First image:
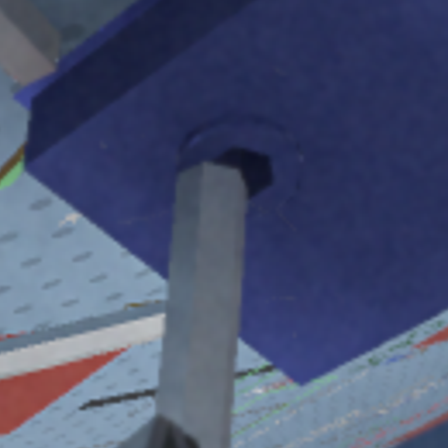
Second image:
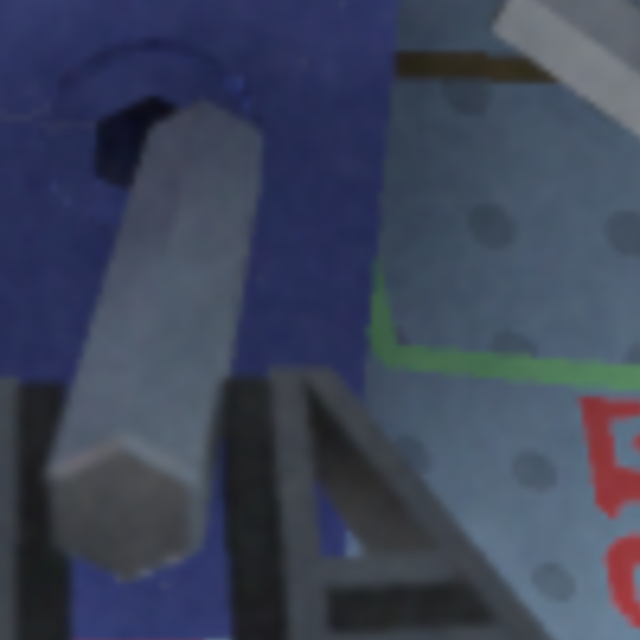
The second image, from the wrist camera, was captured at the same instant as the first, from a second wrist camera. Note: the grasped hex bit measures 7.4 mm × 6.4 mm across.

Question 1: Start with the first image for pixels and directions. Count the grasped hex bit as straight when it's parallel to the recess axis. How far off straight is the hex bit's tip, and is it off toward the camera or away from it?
14°, toward the camera
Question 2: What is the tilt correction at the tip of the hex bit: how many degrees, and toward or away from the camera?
14° away from the camera
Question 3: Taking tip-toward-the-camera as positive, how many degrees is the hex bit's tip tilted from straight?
14 degrees
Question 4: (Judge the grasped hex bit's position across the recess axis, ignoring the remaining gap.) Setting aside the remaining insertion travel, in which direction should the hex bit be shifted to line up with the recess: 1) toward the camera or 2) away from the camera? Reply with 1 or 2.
2
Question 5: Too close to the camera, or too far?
Too close.
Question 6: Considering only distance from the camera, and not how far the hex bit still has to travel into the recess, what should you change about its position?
Move it farther from the camera
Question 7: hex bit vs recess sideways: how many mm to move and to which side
2.9 mm, right
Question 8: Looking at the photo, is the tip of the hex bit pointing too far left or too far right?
It's pointing too far right.
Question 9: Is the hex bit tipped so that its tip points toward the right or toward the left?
Its tip points toward the right.
